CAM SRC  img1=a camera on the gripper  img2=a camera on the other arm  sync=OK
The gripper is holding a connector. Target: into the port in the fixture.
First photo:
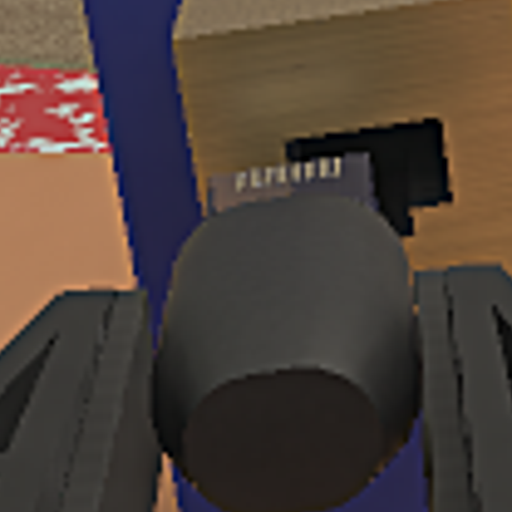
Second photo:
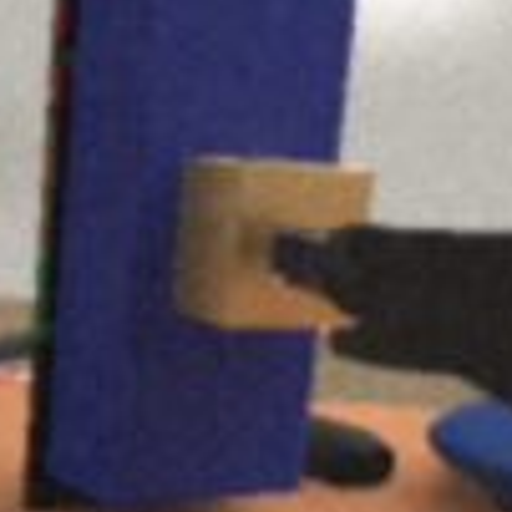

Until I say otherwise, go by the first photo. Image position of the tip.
(296, 205)
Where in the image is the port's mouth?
(369, 172)
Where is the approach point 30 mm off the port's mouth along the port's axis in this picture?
(376, 332)
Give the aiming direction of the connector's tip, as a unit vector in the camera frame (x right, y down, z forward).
[-0.10, -0.24, 0.97]
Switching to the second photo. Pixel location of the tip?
(298, 250)
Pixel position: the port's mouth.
(302, 249)
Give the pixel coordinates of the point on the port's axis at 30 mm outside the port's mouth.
(420, 277)
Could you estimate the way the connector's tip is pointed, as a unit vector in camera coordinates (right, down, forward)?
[-0.50, -0.30, 0.81]
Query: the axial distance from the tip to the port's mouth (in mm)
6.4 mm
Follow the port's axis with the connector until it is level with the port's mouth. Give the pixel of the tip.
(275, 245)
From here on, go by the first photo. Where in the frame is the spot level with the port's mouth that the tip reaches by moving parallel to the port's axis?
(298, 176)
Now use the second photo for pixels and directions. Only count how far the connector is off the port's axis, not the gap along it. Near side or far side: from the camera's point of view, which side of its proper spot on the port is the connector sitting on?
Near side
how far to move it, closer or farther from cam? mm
farther, 5.4 mm
